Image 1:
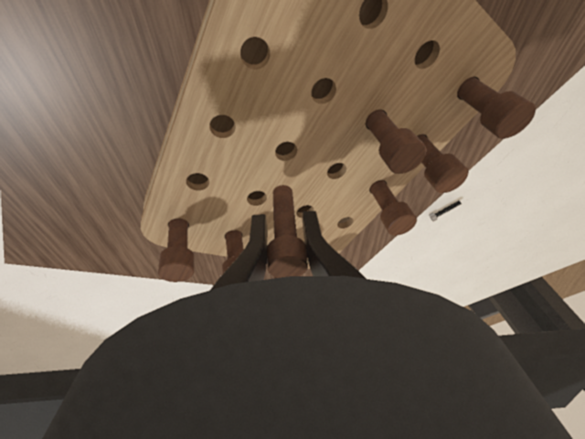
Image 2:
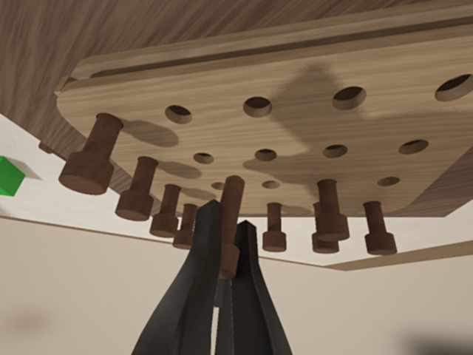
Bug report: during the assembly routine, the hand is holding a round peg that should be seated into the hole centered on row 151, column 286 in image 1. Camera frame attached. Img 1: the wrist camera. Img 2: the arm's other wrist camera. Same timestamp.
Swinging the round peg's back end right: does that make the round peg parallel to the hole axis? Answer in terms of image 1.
yes

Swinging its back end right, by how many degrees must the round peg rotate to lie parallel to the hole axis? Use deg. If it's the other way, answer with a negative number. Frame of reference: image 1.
9

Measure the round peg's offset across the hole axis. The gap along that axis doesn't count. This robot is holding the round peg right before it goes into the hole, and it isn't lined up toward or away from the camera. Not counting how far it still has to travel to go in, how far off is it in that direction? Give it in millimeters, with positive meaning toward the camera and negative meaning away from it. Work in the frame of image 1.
-12 mm

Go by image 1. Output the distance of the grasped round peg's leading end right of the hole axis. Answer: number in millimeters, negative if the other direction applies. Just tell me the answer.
-7
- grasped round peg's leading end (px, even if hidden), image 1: [282, 190]
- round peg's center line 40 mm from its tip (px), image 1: [287, 264]
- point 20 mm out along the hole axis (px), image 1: [296, 179]
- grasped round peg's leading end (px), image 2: [235, 179]
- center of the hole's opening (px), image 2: [265, 155]
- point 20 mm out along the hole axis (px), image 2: [264, 195]
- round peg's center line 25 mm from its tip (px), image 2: [224, 229]
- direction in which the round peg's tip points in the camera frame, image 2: [0.18, -0.81, 0.56]
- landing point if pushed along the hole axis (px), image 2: [237, 161]
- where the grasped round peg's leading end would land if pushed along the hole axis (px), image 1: [278, 177]
